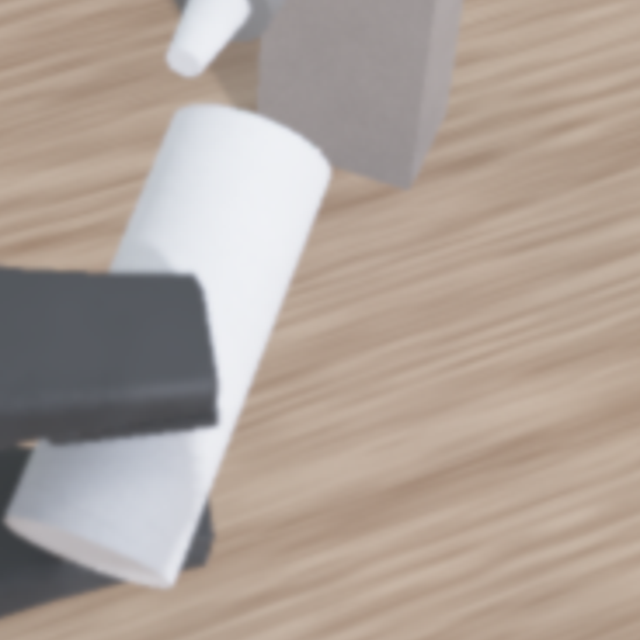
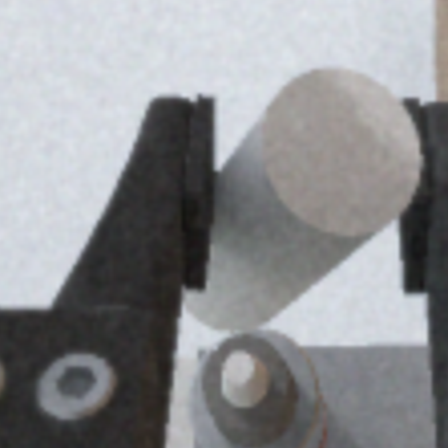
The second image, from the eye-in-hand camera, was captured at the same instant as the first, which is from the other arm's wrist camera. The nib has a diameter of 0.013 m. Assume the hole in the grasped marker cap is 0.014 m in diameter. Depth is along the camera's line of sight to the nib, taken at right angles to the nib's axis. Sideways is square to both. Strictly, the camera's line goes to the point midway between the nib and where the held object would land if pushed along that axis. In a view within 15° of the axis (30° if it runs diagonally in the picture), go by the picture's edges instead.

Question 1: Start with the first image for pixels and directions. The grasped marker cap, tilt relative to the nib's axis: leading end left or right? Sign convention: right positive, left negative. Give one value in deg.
-7

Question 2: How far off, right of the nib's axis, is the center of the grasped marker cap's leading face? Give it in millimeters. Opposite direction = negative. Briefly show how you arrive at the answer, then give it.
Leading end at (252, 144), nib at (184, 62)
Gap along the axis ≈ 8.2 mm
Pushed straight on, it lands at (281, 91)
Its miss has a component of 98.9 px right
Scale that way ≈ 9.49 px/mm
Offset = 98.9 / 9.49 = 10.4 mm
Final answer: +10.4

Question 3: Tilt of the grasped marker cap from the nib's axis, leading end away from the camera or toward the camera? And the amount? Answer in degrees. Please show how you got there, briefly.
If it were straight, the grasped marker cap would be seen about 51° from end-on
It's seen about 70° from end-on
Its rear end leans 70 - 51 = 19° away from the camera, so its leading end points toward the camera
Final answer: 19 deg toward
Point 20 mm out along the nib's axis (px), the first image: (104, 193)
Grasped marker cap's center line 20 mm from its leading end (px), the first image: (181, 320)
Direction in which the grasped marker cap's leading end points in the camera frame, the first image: [0.35, -0.87, 0.34]
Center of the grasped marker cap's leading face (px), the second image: (232, 262)
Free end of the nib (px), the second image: (238, 368)
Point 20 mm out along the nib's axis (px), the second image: (223, 338)
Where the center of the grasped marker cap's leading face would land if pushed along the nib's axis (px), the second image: (238, 277)

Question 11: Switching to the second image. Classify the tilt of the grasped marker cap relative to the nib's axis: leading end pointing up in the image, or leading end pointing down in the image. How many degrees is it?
1 deg down

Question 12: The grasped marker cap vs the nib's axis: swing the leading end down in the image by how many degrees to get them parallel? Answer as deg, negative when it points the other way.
-1

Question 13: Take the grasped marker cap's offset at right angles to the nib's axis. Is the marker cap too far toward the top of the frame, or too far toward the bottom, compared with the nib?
Too far toward the top

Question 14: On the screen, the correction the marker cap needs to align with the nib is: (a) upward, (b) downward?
(b) downward
